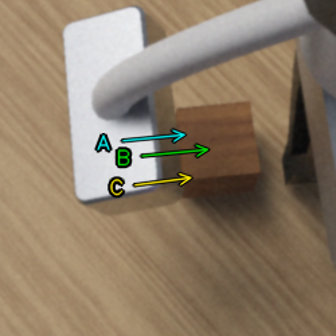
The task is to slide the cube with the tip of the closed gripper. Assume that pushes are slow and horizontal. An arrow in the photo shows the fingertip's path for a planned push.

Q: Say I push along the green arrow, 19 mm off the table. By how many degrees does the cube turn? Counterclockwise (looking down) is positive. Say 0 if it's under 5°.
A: 0
